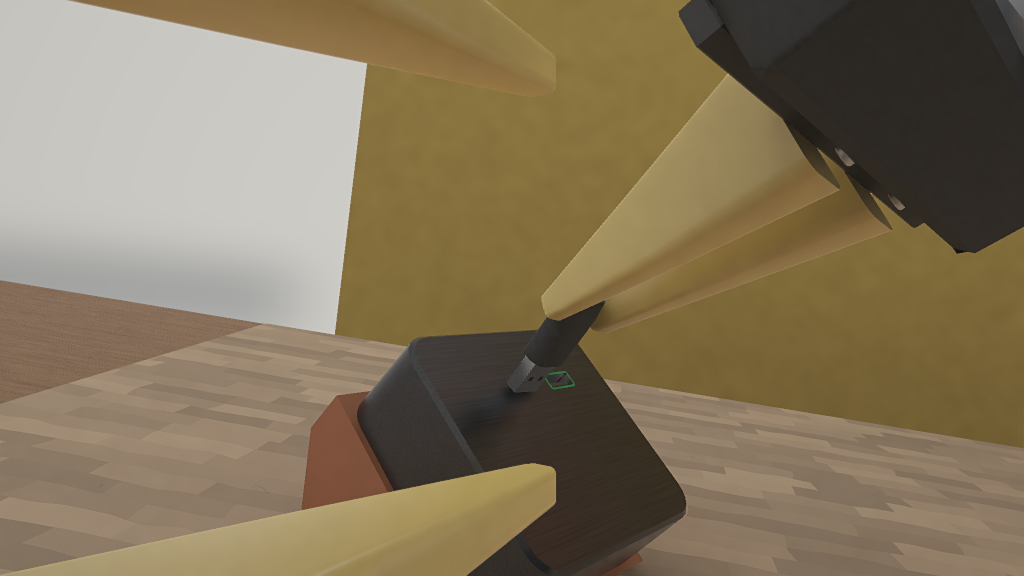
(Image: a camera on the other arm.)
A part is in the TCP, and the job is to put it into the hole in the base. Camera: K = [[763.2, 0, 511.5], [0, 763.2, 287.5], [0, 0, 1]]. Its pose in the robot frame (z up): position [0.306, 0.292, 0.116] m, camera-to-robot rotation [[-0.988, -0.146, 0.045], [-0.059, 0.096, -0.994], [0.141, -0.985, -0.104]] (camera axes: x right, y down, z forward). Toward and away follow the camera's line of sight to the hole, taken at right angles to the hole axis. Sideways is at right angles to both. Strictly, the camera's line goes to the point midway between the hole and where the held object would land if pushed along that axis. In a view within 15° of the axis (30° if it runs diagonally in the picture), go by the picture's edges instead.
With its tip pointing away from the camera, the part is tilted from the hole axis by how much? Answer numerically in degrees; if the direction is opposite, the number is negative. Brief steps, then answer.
Tip at (521, 387)
20 mm back along its center line: (556, 338)
If it were straight, that would be at (560, 346)
The difference has a component of 4.2 px away from the camera
At about 1.56 px/mm, that's 4.2 / 1.56 = 2.7 mm
Its tail end leans asin(2.7 / 20) = 8° that way, so its tip points toward the camera
Answer: -8

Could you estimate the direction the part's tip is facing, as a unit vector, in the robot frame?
[0.43, -0.21, -0.88]

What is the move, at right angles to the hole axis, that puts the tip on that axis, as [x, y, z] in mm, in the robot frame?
[-12.5, -19.2, 0.7]

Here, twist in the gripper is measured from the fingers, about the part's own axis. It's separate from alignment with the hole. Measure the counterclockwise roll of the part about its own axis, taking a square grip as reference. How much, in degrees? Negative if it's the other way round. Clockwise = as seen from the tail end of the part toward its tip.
11

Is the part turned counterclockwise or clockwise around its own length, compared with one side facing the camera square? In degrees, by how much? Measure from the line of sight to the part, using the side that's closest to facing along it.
Clockwise, 26°

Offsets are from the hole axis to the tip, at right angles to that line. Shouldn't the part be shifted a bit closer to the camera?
No

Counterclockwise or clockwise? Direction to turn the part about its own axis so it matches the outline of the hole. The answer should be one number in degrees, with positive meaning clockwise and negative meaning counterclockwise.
-1

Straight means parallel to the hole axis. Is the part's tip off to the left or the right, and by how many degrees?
The right, 8°

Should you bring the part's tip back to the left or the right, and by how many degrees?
The left, 8°

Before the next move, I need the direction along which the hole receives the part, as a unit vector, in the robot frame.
[0.50, -0.36, -0.79]

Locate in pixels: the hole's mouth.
(559, 380)

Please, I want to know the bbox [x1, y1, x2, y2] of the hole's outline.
[544, 372, 573, 387]

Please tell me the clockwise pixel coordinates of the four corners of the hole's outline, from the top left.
(544, 375), (565, 372), (573, 384), (552, 387)

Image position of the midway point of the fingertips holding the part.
(571, 317)

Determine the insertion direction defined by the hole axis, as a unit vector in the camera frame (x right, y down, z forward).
[-0.59, 0.67, 0.46]

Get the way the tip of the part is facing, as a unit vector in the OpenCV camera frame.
[-0.53, 0.78, 0.32]

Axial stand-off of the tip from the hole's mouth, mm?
1.1 mm

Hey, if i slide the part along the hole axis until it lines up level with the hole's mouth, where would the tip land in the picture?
(519, 389)

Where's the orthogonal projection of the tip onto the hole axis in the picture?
(561, 378)

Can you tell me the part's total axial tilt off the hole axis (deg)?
11°
